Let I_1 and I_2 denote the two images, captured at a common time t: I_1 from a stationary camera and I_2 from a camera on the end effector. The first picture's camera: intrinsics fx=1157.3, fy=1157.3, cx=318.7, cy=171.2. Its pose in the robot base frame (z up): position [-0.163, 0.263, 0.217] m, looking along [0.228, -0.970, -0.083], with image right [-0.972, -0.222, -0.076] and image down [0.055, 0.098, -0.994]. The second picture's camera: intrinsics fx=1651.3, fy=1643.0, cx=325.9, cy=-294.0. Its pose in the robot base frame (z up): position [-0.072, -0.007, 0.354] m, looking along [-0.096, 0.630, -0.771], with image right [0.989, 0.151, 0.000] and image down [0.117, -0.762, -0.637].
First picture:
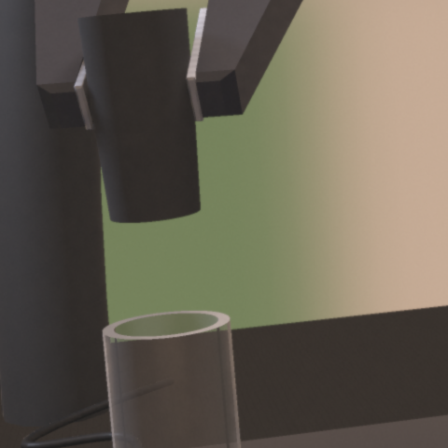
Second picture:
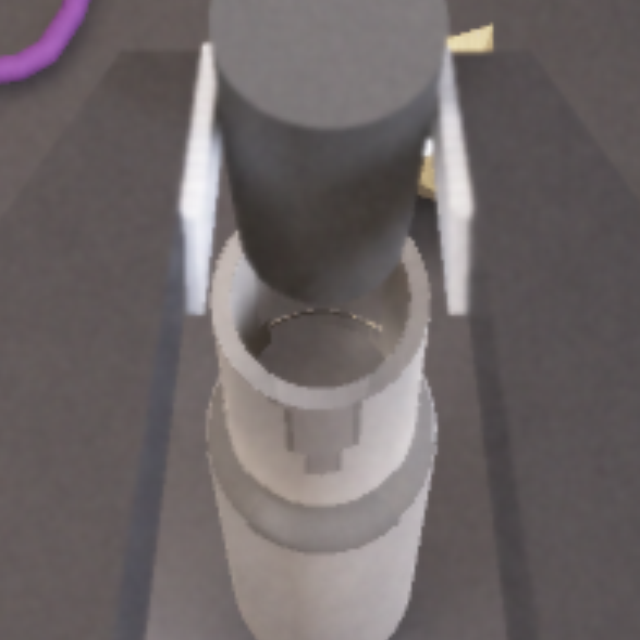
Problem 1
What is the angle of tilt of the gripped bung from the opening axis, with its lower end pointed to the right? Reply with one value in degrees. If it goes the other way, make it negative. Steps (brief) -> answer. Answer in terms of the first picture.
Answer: Lower end at [155, 214]
30 mm back along its center line: [137, 56]
If it were straight, that would be at [141, 55]
The difference has a component of 4.2 px to the left
At about 5.4 px/mm, that's 4.2 / 5.4 = 0.8 mm
Its back end leans asin(0.8 / 30) = 2° that way, so its lower end points to the right
Answer: 2
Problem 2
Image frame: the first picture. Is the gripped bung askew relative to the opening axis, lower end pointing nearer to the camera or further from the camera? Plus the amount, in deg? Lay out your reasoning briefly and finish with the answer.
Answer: If it were straight, the gripped bung would be seen about 84° from end-on
It's seen about 81° from end-on
Its back end leans 84 - 81 = 3° nearer to the camera, so its lower end points further from the camera
Answer: 3° further
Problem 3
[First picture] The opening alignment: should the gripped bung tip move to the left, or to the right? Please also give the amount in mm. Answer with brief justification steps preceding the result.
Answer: Lower end at [155, 214], opening at [166, 324]
Gap along the axis ≈ 21.3 mm
Pushed straight in, it lands at [165, 324]
Its miss has a component of 1.1 px to the left
Scale that way ≈ 5.28 px/mm
Offset = 1.1 / 5.28 = 0.2 mm
Answer: 0.2 mm right
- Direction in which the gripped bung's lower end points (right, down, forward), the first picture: [0.09, 0.99, 0.13]
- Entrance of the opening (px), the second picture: [320, 295]
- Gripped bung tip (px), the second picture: [322, 221]
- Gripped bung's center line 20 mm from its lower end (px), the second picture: [325, 124]
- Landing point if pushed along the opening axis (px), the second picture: [322, 297]
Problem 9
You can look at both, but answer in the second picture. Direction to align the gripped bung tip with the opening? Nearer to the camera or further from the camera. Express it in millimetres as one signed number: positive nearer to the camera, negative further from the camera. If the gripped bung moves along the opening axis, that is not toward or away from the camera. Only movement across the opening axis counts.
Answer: -0.2
